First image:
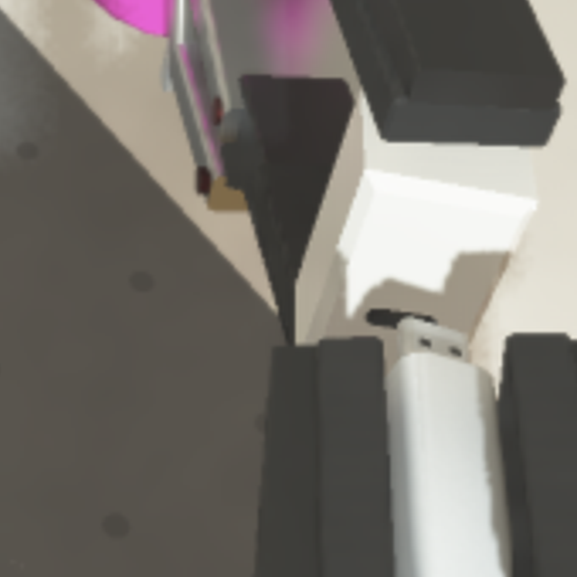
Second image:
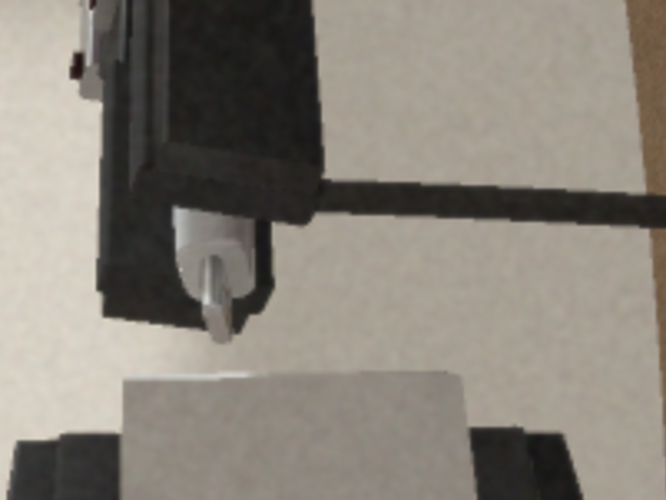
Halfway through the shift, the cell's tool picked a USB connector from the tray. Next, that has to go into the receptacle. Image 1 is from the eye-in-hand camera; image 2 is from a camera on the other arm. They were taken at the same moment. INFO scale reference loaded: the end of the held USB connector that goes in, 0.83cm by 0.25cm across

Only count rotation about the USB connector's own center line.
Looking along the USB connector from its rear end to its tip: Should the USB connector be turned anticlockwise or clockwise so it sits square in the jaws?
anticlockwise

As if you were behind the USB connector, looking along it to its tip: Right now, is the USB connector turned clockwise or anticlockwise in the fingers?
clockwise

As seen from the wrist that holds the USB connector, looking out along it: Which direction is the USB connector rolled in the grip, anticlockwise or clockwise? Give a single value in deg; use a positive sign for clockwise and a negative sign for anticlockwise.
+25
